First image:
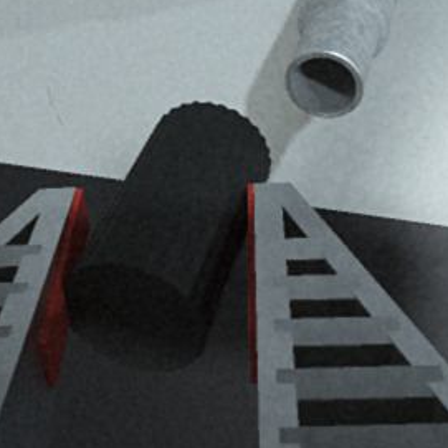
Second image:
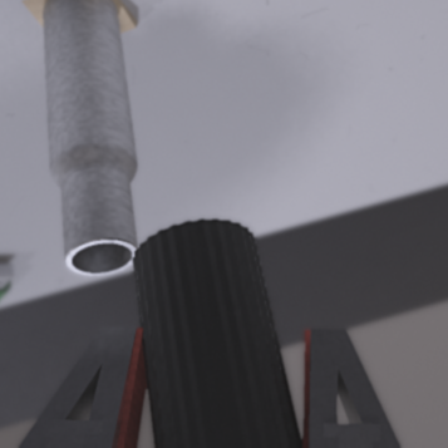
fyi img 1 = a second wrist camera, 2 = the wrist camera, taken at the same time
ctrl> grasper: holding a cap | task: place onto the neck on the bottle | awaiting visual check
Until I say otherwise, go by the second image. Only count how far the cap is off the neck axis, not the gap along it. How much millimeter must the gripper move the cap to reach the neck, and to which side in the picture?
13 mm to the left
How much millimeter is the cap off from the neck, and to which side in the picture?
13 mm to the right
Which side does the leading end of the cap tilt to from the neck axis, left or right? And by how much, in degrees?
0 deg
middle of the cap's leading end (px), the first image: [211, 152]
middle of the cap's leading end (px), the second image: [195, 252]
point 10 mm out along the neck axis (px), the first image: [310, 127]
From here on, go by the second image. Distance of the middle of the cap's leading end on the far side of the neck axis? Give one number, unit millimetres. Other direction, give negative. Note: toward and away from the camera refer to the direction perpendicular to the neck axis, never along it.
-10
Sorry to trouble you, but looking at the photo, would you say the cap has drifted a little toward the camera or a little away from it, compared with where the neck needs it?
toward
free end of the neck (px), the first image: [323, 85]
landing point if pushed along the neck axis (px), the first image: [225, 123]
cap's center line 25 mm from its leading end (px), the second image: [226, 432]
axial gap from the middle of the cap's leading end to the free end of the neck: 7 mm
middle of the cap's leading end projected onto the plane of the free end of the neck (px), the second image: [187, 209]
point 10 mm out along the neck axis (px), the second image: [107, 318]
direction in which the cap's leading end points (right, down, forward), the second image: [-0.24, -0.78, 0.58]
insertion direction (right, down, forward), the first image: [0.25, -0.56, 0.79]
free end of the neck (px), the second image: [102, 258]
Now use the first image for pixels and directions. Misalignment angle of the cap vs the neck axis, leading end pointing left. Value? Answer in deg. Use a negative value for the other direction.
0
